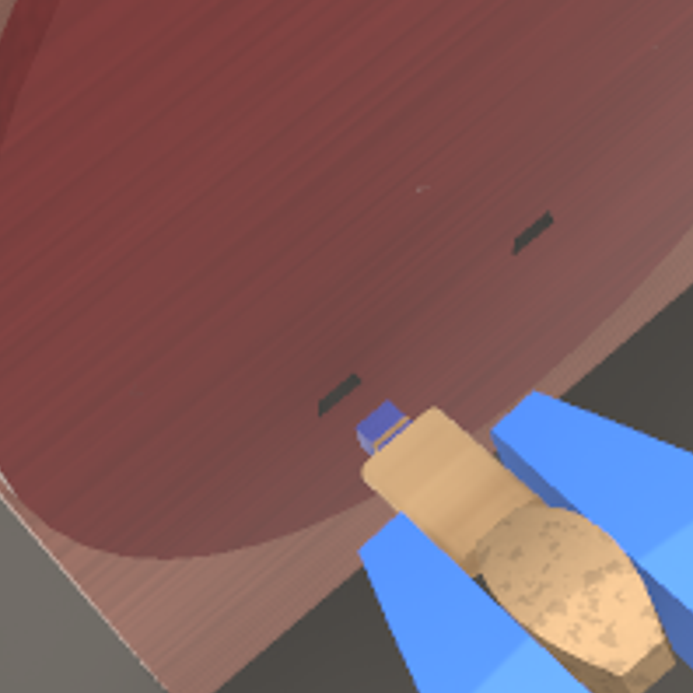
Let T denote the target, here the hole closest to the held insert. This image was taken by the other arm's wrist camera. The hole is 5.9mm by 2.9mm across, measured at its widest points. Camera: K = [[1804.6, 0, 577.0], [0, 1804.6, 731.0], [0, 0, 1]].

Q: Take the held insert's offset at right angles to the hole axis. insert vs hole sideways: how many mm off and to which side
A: 1 mm, right

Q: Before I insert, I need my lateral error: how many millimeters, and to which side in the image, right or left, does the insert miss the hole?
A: 1 mm, right

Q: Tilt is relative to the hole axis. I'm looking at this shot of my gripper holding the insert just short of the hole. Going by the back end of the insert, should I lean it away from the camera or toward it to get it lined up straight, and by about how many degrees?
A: Away from the camera, 19°

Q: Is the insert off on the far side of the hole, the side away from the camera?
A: Yes

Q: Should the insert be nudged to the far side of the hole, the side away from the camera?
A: No
